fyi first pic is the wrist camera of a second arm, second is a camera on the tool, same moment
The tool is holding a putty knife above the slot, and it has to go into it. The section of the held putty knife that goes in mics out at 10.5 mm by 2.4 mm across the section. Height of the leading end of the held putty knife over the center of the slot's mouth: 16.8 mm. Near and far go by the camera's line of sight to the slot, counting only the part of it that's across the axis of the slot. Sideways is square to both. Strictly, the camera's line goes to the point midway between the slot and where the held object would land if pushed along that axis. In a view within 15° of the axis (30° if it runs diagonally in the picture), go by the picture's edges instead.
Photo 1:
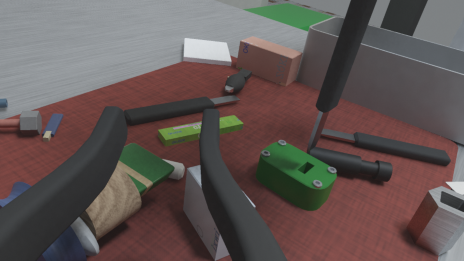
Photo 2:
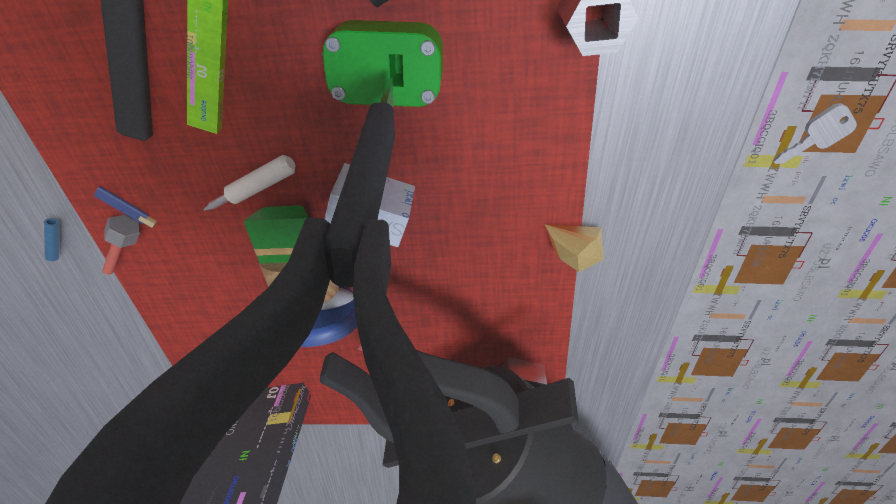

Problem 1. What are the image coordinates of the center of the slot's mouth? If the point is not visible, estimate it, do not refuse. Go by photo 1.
[306, 167]

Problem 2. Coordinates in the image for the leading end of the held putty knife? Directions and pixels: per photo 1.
[311, 148]

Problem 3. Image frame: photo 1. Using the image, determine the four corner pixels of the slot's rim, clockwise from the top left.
[297, 169], [307, 161], [314, 165], [304, 173]

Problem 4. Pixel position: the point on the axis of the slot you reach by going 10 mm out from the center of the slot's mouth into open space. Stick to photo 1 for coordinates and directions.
[309, 155]

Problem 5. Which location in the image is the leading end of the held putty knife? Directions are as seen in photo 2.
[391, 89]

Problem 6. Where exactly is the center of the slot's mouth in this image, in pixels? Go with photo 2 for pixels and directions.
[396, 71]

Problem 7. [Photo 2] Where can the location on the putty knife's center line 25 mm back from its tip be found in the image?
[384, 114]

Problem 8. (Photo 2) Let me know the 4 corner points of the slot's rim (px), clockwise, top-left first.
[388, 54], [402, 54], [403, 87], [390, 86]

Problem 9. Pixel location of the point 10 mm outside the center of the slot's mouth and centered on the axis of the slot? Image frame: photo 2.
[393, 78]

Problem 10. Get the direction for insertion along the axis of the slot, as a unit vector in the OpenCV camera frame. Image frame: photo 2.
[0.05, -0.61, 0.79]

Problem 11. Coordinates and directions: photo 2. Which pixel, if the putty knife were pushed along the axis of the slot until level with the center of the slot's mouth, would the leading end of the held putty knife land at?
[396, 76]

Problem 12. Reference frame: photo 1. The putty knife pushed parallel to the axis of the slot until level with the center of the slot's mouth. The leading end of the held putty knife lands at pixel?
[304, 168]

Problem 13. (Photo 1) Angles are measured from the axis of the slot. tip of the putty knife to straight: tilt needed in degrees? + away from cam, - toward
-2°

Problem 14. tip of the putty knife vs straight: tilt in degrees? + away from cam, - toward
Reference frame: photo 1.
+2°

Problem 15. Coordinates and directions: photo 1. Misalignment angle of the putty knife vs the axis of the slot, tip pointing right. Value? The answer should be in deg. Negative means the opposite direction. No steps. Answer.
-1

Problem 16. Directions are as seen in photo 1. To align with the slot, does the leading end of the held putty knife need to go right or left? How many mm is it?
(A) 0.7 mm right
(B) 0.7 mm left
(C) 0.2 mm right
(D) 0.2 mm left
A

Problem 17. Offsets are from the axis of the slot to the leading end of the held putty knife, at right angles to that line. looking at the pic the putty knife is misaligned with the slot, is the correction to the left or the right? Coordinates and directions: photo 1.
to the right

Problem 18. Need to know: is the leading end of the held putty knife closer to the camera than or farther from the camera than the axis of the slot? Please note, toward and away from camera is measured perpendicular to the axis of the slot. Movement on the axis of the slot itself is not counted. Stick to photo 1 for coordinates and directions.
closer

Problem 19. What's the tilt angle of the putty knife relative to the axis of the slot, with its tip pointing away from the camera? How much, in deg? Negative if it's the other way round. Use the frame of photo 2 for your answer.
-1
